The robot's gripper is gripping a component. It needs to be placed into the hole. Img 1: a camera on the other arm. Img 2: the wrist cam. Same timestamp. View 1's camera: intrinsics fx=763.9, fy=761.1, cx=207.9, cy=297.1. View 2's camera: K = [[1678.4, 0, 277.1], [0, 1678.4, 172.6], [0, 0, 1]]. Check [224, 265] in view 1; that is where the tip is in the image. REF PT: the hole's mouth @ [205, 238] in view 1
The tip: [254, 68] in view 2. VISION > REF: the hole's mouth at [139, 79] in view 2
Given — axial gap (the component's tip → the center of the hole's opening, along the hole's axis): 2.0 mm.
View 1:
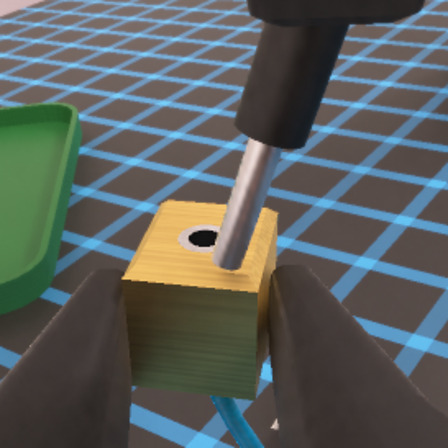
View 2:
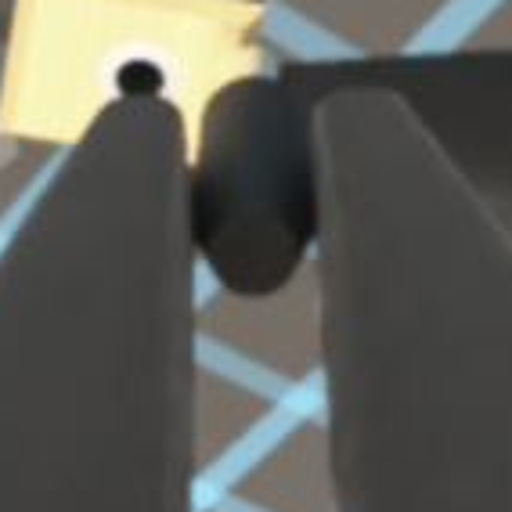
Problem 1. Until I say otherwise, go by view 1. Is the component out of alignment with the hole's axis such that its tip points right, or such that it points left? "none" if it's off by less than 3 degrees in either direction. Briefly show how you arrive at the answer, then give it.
Tip at [224, 265]
20 mm back along its center line: [275, 115]
If it were straight, that would be at [224, 110]
The difference has a component of 51.8 px right
At about 9.15 px/mm, that's 51.8 / 9.15 = 5.7 mm
Its tail end leans asin(5.7 / 20) = 17° that way, so its tip points left
=> Left
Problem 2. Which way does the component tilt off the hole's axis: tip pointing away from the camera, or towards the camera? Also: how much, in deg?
2 degrees towards
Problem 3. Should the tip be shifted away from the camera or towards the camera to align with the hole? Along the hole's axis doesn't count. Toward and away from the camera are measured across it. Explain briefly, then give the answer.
View 1: tip at [224, 265], hole at [205, 238]
View 2: tip at [254, 68], hole at [139, 79]
Let g be the gap along the axis, d the offset away from view 1's camera, and s the offset to the right in view 1
s ≈ 2.5 mm
In view 1 it looks -3.4 mm out along the axis: 0.86 g + 0.51 d - 0.01 s = -3.4
In view 2 it looks 9.7 mm across the axis (right is positive): -1.0 d - 0.07 s = 9.7
Solving: g = 1.9 mm, d = -9.9 mm
=> Away
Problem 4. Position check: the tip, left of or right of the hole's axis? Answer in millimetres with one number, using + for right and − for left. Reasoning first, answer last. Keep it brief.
Tip at [224, 265], hole at [205, 238]
Gap along the axis ≈ 2.0 mm
Pushed straight in, it lands at [225, 278]
Its miss has a component of 19.3 px right
Scale that way ≈ 7.66 px/mm
Offset = 19.3 / 7.66 = 2.5 mm
=> 2.5
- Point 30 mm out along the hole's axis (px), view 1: [199, 11]
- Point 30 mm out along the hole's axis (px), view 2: [124, 296]
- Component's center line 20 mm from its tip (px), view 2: [253, 136]
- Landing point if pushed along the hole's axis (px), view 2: [253, 56]
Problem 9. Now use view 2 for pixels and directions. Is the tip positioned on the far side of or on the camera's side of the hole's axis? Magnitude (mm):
2.6 mm to the camera's side
